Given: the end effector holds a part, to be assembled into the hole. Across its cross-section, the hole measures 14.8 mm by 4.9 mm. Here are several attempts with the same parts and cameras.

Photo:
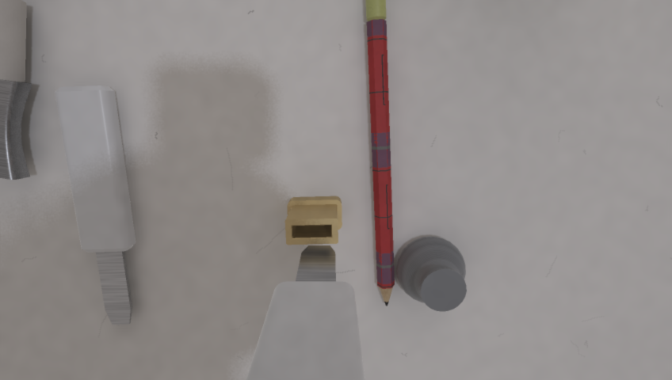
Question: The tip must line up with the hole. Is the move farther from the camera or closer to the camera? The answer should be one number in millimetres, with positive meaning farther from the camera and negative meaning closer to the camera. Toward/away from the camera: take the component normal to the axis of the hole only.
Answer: -4.5
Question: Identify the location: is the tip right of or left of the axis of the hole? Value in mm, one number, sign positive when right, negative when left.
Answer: 3.5
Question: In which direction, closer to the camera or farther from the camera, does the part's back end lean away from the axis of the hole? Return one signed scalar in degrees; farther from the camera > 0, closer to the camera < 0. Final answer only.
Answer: 1
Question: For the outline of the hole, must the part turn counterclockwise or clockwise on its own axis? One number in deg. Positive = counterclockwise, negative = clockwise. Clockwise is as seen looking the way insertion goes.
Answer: 2
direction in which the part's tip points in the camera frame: [0.00, -0.21, 0.98]

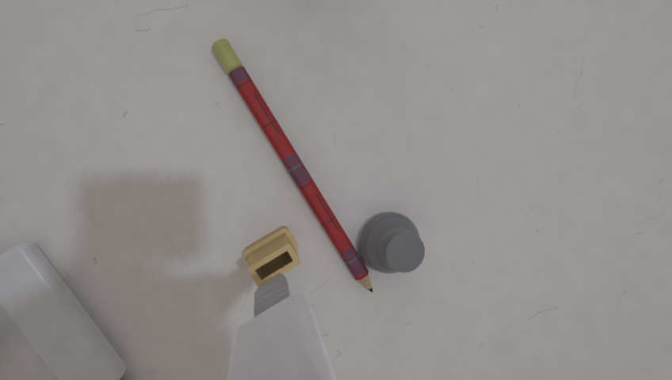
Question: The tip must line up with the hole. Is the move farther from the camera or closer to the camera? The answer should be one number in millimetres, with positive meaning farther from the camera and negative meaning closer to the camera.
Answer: -1.0
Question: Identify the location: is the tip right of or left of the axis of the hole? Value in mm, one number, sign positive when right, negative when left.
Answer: -2.3
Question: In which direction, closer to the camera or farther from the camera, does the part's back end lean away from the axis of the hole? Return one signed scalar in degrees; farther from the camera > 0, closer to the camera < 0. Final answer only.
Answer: 1
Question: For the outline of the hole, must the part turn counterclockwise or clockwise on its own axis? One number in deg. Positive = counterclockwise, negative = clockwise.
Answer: 0
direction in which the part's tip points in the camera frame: [-0.19, -0.09, 0.98]

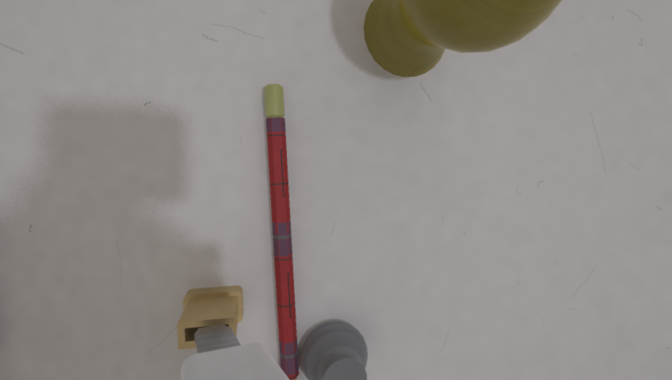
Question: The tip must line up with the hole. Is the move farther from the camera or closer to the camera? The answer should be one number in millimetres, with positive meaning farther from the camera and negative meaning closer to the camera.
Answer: 2.7
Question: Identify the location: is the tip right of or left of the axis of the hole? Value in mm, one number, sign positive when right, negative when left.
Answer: 0.7
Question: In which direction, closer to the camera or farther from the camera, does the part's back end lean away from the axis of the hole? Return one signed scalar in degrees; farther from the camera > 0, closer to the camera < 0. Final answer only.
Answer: -10
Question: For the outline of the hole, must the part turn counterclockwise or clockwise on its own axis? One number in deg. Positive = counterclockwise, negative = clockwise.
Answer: 0
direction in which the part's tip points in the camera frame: [-0.40, 0.06, 0.91]

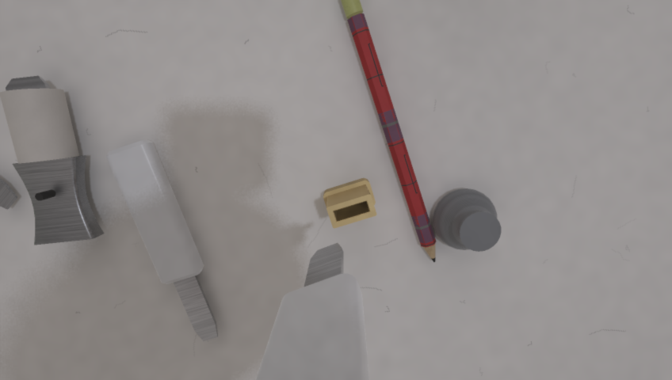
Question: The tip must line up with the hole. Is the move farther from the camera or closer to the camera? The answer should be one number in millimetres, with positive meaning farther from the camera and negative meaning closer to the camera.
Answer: -7.2
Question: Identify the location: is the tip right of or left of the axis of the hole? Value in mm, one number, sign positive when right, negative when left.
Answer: -10.5
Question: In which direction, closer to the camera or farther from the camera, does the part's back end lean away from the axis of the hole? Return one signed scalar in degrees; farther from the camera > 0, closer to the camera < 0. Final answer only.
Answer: 1
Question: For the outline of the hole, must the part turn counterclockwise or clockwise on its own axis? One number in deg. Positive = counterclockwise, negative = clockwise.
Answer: -4
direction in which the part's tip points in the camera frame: [0.03, -0.21, 0.98]

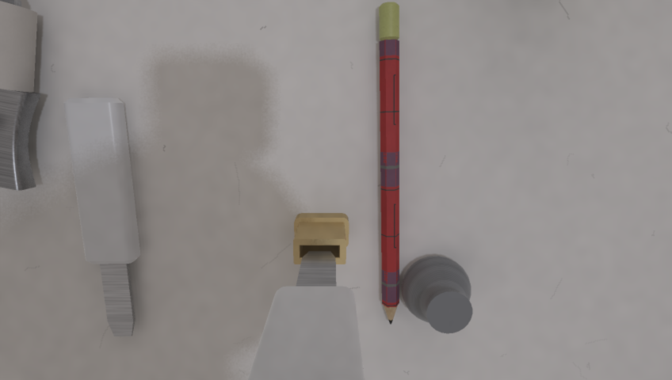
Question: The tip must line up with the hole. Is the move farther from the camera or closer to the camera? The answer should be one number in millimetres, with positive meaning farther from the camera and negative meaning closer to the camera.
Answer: 0.0
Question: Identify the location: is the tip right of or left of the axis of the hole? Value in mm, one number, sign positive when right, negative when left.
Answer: 0.0
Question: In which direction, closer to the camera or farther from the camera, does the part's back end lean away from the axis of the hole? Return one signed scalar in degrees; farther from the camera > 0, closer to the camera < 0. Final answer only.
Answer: 0
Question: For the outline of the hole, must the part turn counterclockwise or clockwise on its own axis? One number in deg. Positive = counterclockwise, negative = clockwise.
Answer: 0
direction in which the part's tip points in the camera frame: [0.00, -0.19, 0.98]

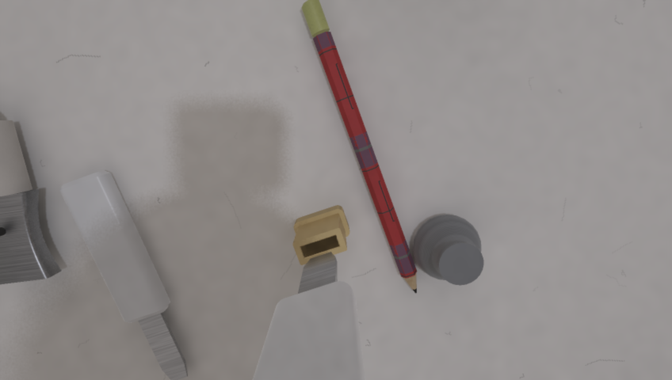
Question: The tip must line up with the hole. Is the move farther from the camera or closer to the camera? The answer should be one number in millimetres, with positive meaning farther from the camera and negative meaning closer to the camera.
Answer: -0.8
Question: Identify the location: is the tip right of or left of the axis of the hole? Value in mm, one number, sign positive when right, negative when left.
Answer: 0.8
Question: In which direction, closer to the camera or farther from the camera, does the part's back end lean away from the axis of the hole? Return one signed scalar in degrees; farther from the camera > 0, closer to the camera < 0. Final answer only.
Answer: -1
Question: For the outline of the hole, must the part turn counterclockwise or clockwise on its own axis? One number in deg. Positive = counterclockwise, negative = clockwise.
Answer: 0
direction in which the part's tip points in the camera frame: [0.01, -0.18, 0.98]

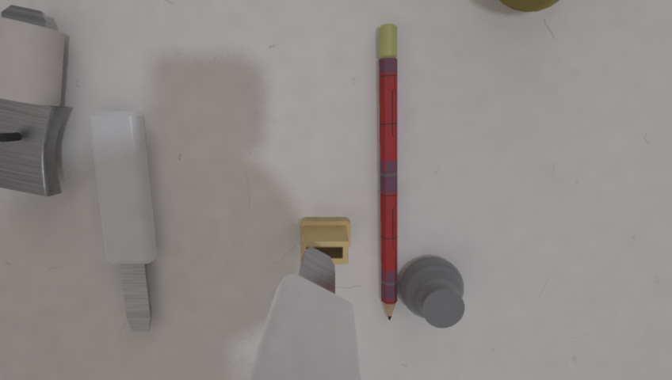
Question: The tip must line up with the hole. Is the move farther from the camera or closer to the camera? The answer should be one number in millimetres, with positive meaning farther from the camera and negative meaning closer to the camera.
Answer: 5.1
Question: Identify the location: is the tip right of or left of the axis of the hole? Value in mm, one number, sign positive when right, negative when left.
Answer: -1.9
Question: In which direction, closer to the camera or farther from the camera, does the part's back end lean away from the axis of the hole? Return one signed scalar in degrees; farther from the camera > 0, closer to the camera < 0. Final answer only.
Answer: 0
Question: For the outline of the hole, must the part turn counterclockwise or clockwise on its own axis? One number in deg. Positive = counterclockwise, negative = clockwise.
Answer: 29
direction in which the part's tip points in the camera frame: [0.00, -0.19, 0.98]

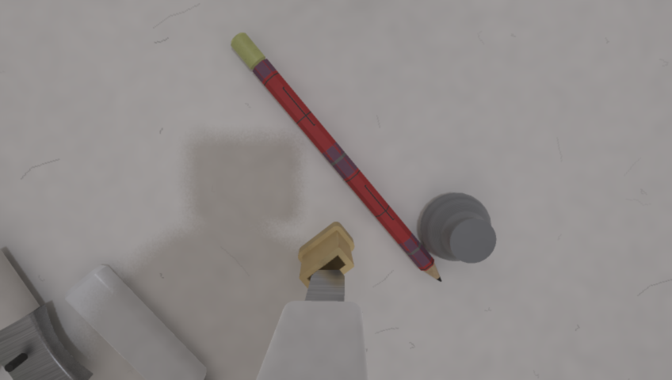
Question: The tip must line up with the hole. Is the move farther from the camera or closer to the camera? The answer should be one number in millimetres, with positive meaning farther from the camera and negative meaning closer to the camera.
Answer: 1.3
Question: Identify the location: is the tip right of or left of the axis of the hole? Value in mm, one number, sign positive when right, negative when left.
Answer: 1.0
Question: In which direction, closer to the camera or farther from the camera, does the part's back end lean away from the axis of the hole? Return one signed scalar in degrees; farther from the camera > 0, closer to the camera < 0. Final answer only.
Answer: -3
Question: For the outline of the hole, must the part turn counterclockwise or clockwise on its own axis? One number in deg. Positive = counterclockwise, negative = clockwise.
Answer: 38
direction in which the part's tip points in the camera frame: [0.04, -0.12, 0.99]
